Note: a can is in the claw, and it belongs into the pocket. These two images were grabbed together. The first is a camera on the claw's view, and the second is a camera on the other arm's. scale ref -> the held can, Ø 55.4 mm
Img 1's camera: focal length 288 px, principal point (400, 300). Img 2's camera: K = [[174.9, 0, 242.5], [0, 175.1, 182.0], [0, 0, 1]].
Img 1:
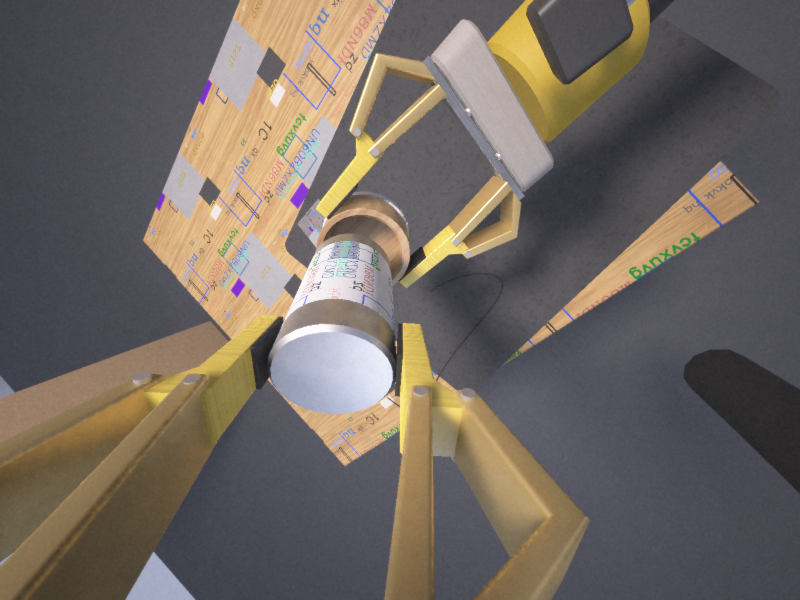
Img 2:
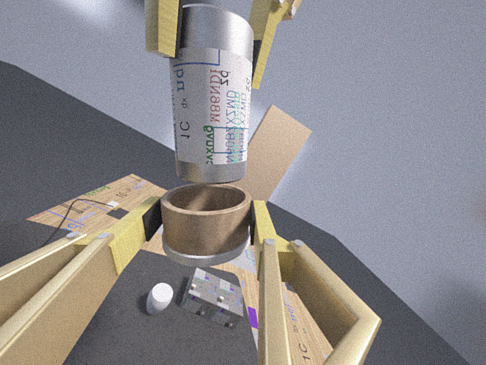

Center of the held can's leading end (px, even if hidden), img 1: (352, 269)
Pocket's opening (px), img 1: (363, 255)
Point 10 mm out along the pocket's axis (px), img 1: (362, 261)
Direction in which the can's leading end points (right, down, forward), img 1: [-0.05, -0.56, 0.83]
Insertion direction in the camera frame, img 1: [-0.04, -0.58, 0.82]
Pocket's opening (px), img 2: (207, 194)
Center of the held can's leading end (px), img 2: (212, 174)
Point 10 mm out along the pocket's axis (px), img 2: (207, 182)
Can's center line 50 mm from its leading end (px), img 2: (212, 109)
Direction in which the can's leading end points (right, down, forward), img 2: [-0.05, 0.95, 0.31]
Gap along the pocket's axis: 14.8 mm
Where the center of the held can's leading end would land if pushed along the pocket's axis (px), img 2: (212, 191)
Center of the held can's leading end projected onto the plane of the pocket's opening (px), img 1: (354, 260)
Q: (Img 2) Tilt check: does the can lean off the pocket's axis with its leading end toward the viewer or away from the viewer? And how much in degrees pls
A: Away, 2°
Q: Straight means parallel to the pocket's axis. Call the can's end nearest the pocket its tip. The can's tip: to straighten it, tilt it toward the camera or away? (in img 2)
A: Toward, by 2°.
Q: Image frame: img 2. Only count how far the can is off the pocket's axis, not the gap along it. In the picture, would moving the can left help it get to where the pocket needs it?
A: Yes
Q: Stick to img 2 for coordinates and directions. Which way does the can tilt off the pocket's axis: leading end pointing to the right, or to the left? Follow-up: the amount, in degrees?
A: 0°
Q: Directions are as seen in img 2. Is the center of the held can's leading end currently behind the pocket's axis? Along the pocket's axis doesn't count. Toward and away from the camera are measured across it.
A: Yes
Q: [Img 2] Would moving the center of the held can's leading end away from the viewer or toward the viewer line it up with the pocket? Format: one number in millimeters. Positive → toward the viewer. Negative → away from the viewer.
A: 7.6
